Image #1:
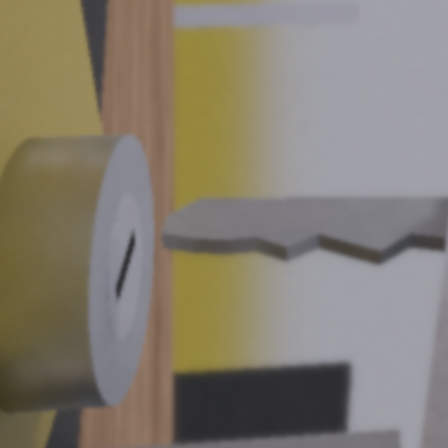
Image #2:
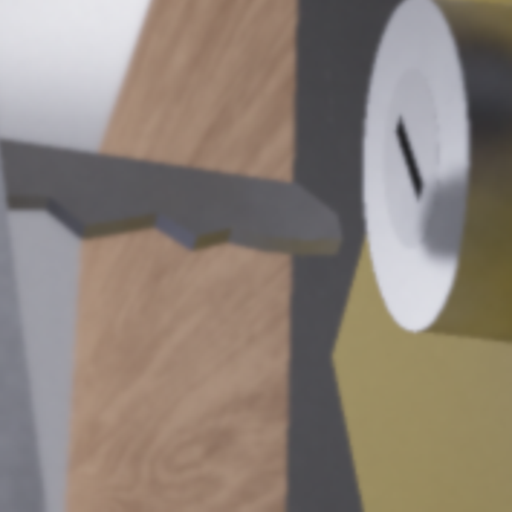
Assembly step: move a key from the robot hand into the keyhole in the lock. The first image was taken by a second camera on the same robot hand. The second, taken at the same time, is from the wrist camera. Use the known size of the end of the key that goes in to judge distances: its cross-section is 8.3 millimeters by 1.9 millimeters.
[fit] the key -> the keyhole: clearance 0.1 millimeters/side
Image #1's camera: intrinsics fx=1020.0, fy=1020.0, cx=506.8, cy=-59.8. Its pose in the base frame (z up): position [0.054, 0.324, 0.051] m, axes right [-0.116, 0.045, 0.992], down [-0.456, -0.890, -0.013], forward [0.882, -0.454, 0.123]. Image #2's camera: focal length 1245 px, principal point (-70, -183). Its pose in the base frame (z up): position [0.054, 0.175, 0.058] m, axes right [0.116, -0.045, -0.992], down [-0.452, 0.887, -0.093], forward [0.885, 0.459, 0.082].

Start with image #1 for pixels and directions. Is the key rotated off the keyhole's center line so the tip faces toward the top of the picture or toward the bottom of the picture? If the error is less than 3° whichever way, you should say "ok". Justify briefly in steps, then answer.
Tip at (164, 232)
20 mm back along its center line: (369, 230)
If it were straight, that would be at (369, 222)
The difference has a component of 8.0 px toward the bottom of the picture
At about 10.29 px/mm, that's 8.0 / 10.29 = 0.8 mm
Its back end leans asin(0.8 / 20) = 2° that way, so its tip points toward the top of the picture
Answer: ok
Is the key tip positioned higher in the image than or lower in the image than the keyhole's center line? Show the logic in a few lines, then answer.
Tip at (164, 232), keyhole at (125, 265)
Gap along the axis ≈ 5.0 mm
Pushed straight in, it lands at (110, 234)
Its miss has a component of 31.0 px toward the top of the picture
Scale that way ≈ 10.43 px/mm
Offset = 31.0 / 10.43 = 3.0 mm
Answer: Higher
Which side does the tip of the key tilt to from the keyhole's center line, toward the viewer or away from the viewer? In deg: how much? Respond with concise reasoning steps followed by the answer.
If it were straight, the key would be seen about 79° from end-on
It's seen about 81° from end-on
Its back end leans 81 - 79 = 2° away from the viewer, so its tip points toward the viewer
Answer: Toward, 2°
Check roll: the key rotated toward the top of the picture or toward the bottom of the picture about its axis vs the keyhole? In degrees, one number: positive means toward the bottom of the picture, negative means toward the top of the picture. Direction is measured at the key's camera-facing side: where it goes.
-3
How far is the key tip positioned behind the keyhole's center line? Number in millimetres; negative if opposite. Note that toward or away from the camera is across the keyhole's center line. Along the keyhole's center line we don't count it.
-6.6
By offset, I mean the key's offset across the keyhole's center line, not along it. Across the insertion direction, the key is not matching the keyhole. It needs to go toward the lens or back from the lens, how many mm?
Back from the lens, 6.6 mm.
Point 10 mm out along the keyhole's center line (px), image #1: (225, 260)
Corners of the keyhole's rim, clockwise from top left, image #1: (132, 227), (135, 242), (117, 304), (114, 289)
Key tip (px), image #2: (337, 234)
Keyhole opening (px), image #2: (409, 157)
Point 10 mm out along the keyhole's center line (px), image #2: (285, 143)
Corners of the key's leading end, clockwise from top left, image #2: (337, 214), (342, 238), (336, 254), (331, 230)
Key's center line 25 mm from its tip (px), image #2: (37, 187)
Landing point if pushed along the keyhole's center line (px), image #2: (399, 241)
